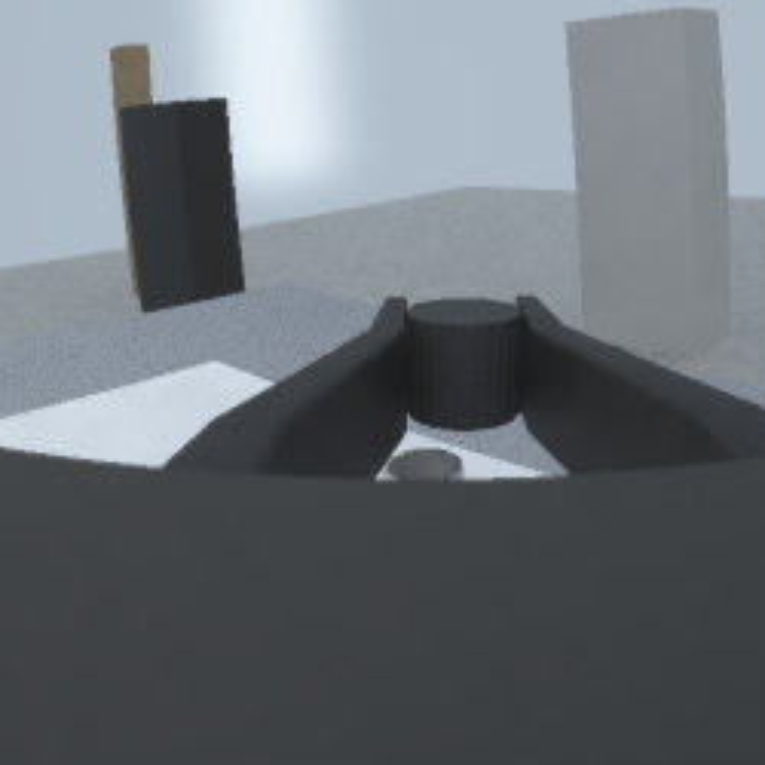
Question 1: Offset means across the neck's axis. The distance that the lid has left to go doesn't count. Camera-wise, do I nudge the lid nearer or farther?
nearer

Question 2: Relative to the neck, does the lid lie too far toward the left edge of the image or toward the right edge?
It lies too far toward the right edge.

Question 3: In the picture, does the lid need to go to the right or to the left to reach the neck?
It needs to go to the left.

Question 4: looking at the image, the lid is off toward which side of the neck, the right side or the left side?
the right side

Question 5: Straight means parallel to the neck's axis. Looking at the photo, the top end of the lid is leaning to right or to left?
right
